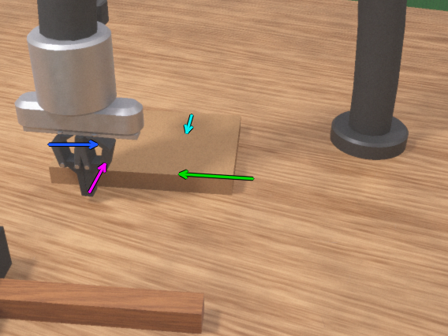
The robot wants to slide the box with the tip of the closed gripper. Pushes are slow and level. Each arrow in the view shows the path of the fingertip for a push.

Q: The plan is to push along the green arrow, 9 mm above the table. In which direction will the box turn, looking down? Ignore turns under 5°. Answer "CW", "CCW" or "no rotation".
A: CW

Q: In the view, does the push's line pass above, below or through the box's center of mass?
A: Below it

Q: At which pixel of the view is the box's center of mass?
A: (152, 147)

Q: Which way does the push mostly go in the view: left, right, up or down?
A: left

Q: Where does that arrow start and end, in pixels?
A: From (252, 178) to (180, 174)
